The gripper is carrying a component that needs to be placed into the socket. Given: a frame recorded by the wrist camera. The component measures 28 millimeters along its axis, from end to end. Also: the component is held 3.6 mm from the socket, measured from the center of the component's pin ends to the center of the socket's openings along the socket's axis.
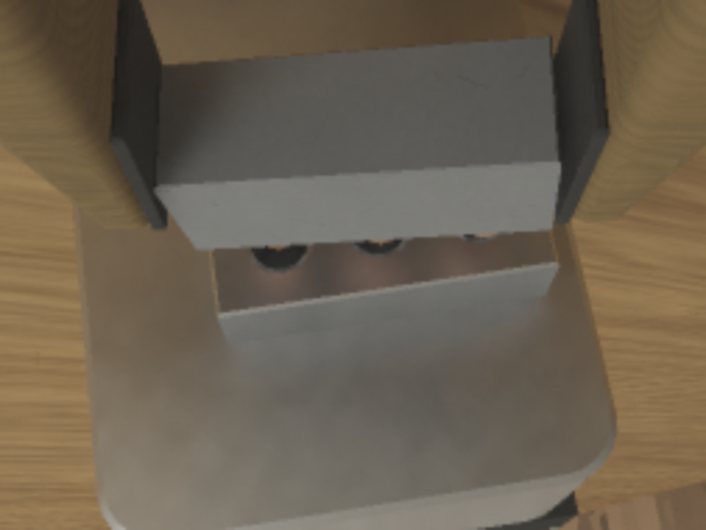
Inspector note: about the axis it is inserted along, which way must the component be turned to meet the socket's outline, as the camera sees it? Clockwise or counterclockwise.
counterclockwise
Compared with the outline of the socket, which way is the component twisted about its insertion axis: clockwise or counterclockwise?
It's twisted clockwise.
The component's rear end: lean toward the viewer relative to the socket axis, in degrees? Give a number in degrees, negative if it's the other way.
1
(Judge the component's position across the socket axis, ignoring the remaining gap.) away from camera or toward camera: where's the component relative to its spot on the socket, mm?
toward camera, 1.4 mm
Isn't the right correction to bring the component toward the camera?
No
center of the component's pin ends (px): x=380, y=224
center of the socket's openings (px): x=377, y=225
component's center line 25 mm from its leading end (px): x=355, y=125
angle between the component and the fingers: 6 deg
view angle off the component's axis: 22 deg
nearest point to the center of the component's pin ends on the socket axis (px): x=378, y=213
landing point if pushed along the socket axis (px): x=380, y=236
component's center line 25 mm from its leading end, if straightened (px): x=384, y=119
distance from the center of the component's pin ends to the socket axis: 1.5 mm
